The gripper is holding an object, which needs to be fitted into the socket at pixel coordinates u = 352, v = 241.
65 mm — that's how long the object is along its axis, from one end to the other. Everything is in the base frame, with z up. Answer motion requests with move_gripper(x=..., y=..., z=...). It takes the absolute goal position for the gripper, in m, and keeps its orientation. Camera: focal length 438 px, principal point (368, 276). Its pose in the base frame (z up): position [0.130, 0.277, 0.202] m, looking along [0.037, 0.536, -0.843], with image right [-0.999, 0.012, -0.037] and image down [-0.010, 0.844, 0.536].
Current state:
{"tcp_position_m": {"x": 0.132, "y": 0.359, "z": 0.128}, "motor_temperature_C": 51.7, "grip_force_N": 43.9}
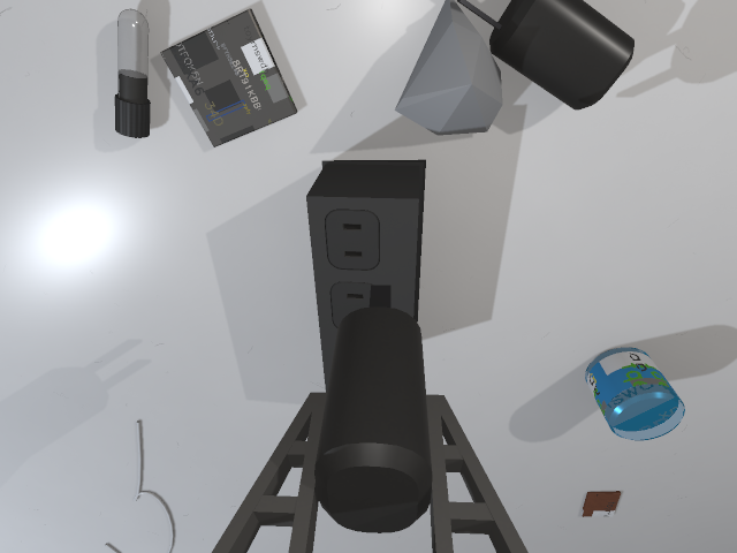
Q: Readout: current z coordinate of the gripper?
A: 0.128
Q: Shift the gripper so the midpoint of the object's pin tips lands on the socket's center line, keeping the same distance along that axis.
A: move_gripper(x=0.148, y=0.361, z=0.127)
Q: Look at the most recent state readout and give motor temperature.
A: 51.7 C
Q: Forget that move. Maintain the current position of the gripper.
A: move_gripper(x=0.132, y=0.359, z=0.128)
